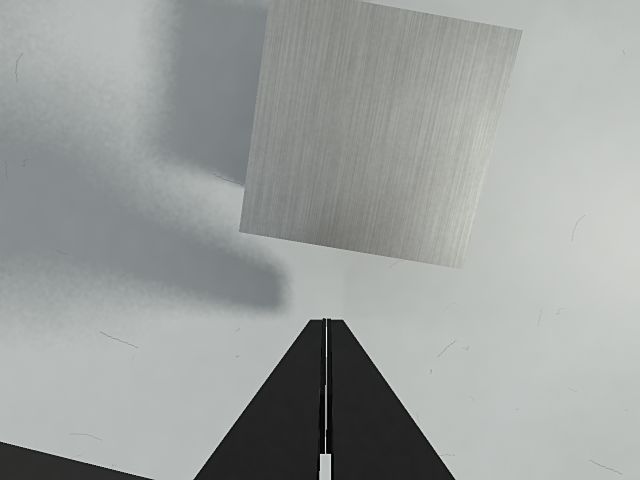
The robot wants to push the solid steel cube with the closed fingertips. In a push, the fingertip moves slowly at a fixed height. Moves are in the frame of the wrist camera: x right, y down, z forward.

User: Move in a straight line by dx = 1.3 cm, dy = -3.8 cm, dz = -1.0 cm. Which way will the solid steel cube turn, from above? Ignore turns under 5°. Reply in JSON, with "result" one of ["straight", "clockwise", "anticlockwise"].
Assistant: {"result": "anticlockwise"}

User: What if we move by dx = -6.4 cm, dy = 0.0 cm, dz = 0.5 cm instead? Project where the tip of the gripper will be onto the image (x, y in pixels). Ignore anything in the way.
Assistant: (96, 337)
